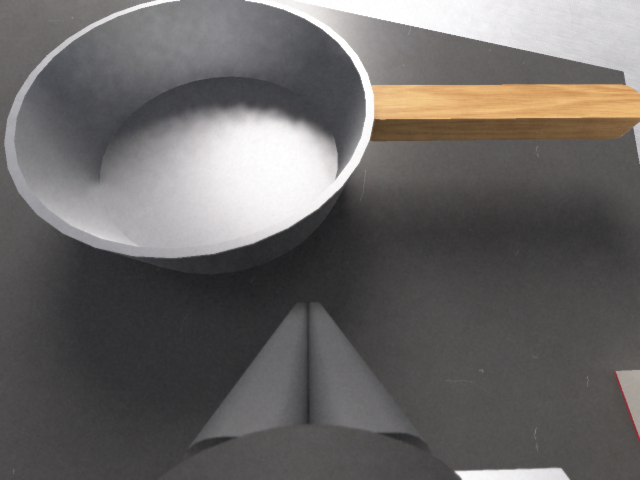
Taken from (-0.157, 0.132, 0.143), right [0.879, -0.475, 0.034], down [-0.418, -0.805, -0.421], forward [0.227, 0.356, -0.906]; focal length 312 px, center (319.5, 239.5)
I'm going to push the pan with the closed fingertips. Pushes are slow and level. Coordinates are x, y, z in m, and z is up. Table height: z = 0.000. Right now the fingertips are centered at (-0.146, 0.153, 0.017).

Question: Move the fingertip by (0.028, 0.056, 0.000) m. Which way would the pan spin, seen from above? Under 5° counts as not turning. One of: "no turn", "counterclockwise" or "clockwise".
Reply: counterclockwise

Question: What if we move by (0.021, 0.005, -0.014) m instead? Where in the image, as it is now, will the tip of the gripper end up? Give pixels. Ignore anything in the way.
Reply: (342, 293)

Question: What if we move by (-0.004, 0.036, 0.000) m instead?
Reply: (261, 251)

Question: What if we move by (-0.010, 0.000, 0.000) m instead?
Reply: (284, 332)
